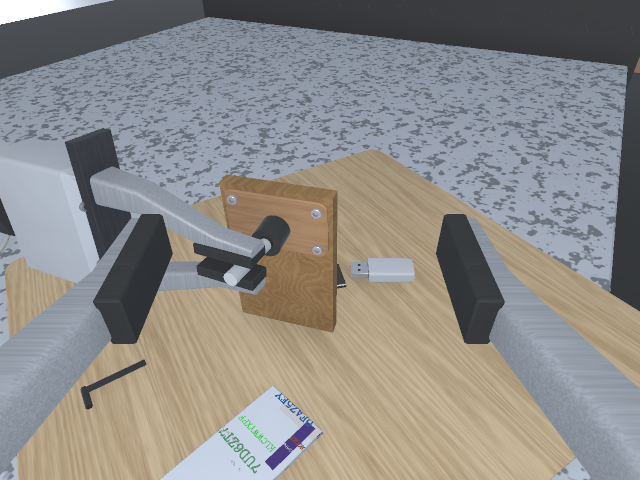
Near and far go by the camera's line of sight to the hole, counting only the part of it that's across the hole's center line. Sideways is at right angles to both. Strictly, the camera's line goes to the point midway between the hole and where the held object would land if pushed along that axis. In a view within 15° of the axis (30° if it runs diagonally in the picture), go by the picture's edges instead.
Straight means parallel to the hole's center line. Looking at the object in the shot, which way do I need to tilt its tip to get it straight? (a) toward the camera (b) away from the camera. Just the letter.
a
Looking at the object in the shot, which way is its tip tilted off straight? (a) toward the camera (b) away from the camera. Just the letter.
b
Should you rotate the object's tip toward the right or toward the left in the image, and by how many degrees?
Toward the left, 8°
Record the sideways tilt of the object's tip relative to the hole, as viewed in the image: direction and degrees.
Right, 8°
